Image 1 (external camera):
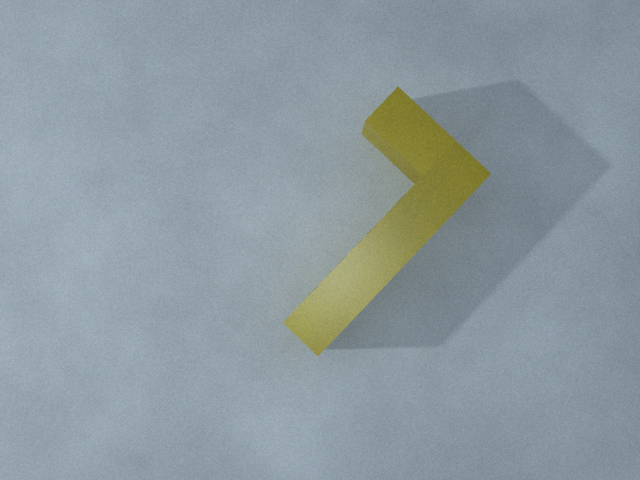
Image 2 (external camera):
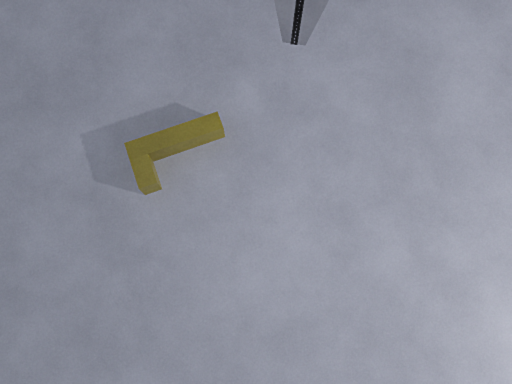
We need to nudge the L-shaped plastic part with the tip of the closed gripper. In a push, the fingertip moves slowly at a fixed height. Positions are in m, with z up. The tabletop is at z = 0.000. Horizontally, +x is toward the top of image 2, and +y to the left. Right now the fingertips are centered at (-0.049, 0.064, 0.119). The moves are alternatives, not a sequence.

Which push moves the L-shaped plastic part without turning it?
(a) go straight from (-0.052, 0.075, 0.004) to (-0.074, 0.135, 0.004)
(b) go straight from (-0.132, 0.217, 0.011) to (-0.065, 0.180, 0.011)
(a)

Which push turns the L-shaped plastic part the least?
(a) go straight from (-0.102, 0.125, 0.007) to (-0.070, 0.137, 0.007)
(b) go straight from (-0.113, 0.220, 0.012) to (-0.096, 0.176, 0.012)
(b)

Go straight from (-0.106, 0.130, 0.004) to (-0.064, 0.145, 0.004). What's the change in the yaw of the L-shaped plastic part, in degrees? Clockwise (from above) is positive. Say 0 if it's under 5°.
-38

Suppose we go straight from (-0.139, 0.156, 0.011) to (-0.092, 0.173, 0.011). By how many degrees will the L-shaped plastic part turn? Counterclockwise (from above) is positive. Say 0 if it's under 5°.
-22

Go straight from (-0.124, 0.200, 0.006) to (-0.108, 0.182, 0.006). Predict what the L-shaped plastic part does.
It slides along with almost no turn.
